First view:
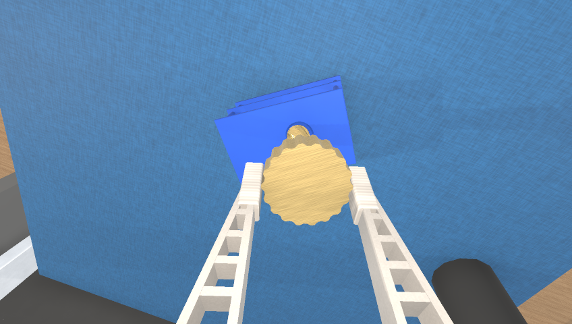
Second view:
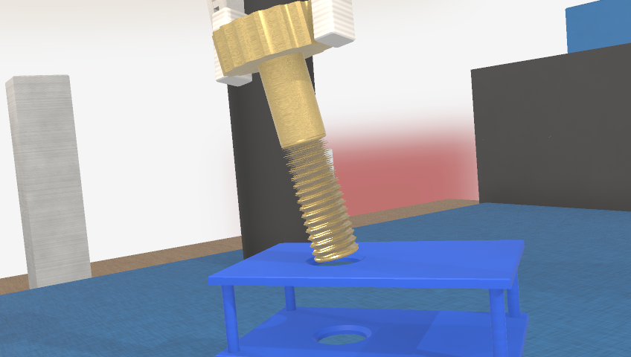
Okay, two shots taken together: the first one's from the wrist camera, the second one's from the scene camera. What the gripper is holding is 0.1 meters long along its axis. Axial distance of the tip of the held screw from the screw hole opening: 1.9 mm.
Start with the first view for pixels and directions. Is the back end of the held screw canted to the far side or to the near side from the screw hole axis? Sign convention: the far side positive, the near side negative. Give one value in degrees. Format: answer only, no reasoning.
-9

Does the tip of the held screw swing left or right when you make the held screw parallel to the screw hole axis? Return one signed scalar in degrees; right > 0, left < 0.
7

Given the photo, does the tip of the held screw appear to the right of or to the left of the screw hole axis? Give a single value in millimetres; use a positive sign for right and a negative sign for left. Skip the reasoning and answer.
-1.2
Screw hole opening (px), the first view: [299, 135]
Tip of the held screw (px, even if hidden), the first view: [298, 135]
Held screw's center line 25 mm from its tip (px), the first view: [299, 143]
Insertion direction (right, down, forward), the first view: [0.15, -0.47, 0.87]
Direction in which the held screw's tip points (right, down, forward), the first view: [0.00, -0.36, 0.93]
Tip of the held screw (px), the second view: [336, 255]
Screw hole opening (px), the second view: [335, 259]
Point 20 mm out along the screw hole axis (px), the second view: [331, 211]
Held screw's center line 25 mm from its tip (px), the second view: [320, 197]
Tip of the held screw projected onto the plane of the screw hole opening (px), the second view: [337, 259]
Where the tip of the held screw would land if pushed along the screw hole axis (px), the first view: [298, 134]

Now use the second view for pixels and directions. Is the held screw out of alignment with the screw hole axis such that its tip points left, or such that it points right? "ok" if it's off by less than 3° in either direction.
Right
